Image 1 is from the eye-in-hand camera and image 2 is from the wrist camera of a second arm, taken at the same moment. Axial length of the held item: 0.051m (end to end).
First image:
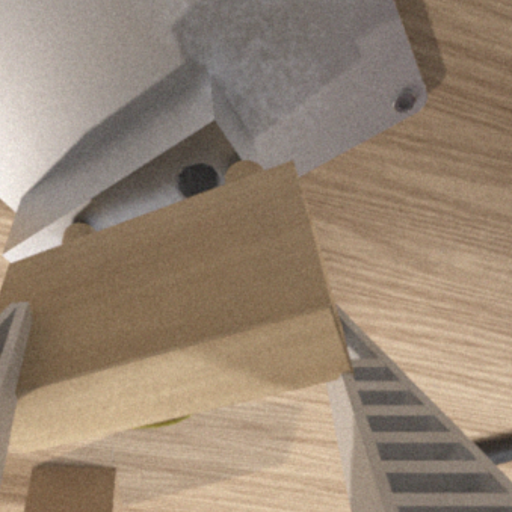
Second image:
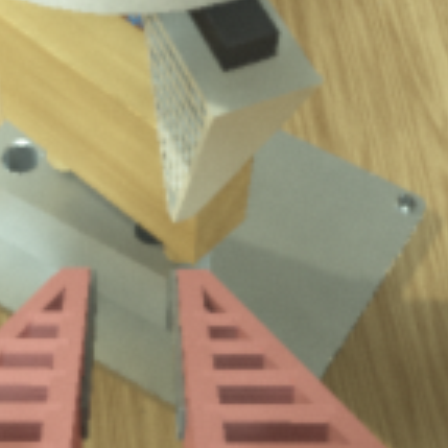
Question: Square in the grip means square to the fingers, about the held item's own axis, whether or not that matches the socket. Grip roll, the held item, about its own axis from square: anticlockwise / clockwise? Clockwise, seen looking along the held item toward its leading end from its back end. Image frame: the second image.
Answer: Anticlockwise
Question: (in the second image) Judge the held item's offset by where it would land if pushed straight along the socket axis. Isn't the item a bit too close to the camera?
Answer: Yes
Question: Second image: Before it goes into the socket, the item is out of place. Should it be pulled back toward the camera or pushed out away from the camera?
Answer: Pushed out
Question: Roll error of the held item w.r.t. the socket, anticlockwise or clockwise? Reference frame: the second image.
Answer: Clockwise
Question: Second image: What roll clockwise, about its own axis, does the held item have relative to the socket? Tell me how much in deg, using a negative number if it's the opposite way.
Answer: 11.0
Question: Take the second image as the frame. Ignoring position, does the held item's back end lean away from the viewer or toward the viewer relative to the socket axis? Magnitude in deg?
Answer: Away, 0.6°
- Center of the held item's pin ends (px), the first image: (159, 208)
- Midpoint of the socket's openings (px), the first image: (127, 226)
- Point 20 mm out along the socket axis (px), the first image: (121, 283)
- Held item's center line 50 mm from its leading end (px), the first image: (150, 387)
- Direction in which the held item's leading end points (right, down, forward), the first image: [0.01, -0.73, 0.68]
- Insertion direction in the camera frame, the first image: [0.00, -0.73, 0.68]
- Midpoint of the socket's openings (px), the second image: (86, 191)
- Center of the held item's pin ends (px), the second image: (121, 202)
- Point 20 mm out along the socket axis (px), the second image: (82, 140)
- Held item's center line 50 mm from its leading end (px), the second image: (117, 58)
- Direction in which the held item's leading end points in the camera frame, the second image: [0.01, 0.52, 0.85]
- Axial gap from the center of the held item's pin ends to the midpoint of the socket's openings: 1.9 mm
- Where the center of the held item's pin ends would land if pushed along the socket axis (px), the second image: (121, 207)
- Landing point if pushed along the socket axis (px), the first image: (159, 203)
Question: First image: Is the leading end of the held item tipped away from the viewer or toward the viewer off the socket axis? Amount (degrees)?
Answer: 0.0°
